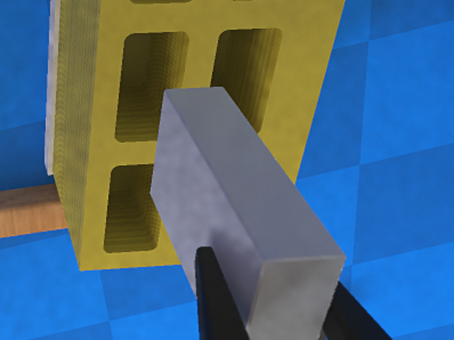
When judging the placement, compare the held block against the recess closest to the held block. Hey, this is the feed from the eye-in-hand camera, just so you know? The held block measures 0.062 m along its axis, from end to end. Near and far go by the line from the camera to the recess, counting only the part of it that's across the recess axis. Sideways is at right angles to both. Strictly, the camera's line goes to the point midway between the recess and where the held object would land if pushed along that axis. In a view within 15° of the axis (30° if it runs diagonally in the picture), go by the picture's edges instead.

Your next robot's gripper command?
It's lined up and straight, so push it straight in.
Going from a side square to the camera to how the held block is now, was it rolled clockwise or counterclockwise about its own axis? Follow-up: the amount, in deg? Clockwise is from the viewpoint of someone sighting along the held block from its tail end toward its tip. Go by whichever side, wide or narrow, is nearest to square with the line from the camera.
clockwise, 31.8°
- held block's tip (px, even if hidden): [184, 142]
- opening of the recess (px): [150, 89]
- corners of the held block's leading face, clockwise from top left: [165, 89], [221, 87], [202, 190], [151, 192]
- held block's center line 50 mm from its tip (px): [261, 278]
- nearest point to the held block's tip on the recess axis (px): [181, 144]
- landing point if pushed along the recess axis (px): [153, 87]
